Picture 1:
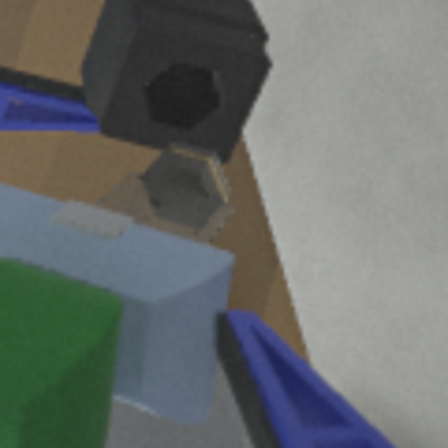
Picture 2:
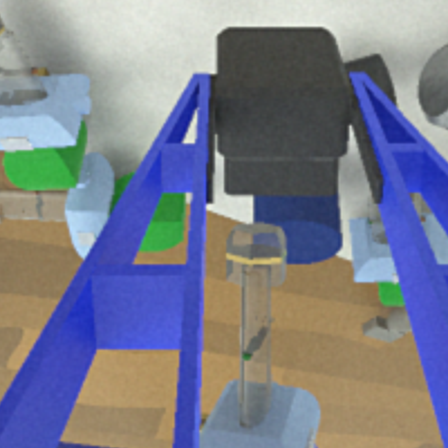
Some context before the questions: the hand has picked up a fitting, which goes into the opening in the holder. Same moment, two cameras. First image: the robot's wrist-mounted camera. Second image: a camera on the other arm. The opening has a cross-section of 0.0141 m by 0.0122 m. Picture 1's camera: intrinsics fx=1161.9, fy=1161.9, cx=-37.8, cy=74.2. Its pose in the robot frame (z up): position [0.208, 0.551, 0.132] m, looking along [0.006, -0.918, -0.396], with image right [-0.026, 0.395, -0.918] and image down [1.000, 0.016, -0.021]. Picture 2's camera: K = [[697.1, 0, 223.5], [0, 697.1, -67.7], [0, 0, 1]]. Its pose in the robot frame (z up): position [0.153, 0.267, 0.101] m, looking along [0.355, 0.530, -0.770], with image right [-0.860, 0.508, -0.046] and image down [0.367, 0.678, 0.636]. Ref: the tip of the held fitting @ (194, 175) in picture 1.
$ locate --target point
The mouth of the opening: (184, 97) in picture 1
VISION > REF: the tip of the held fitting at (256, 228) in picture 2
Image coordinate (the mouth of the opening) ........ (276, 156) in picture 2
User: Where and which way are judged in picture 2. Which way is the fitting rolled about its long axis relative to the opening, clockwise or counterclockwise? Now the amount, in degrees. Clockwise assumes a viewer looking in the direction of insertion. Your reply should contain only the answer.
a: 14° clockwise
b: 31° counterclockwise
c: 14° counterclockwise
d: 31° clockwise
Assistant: c

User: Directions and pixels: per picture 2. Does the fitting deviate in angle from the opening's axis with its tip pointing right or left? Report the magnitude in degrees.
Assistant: 1° left

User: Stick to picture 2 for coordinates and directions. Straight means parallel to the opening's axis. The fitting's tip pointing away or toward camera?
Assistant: away

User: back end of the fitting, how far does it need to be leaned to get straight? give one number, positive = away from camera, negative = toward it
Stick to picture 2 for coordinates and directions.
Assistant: +30°
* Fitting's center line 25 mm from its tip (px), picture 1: (135, 240)
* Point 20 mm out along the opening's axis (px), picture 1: (204, 159)
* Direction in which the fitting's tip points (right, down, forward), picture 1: [0.50, -0.30, 0.81]
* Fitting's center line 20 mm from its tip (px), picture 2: (256, 327)
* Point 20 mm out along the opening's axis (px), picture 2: (274, 232)
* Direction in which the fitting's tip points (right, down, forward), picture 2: [0.02, -0.98, 0.19]
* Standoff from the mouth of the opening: 18.8 mm
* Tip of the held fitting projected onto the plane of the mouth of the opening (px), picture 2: (257, 155)
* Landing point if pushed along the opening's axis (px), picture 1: (176, 116)

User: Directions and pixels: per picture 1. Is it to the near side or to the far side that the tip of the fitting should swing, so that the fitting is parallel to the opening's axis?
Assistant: Near side
